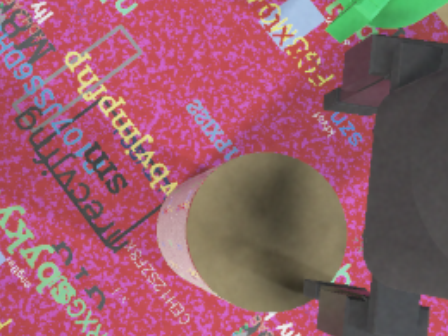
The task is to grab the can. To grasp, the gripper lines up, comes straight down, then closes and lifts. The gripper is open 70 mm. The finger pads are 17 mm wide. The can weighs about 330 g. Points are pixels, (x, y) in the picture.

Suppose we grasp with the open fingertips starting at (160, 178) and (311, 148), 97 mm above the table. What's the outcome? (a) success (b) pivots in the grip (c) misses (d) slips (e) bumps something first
d
